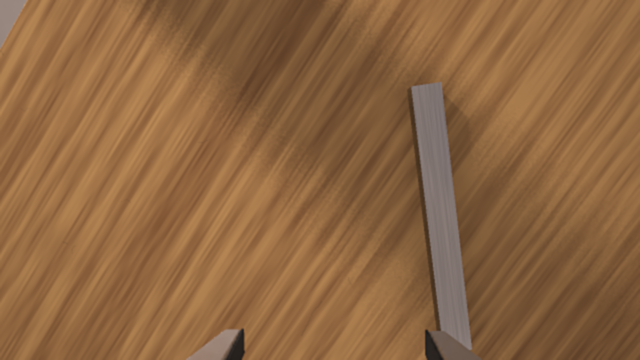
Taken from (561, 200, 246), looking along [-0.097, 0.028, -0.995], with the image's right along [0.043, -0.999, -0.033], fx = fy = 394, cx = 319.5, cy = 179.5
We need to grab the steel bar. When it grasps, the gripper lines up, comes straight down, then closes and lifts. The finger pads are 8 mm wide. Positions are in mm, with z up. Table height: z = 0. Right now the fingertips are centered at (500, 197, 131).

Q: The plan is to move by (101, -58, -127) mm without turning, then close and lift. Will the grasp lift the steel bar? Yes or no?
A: No
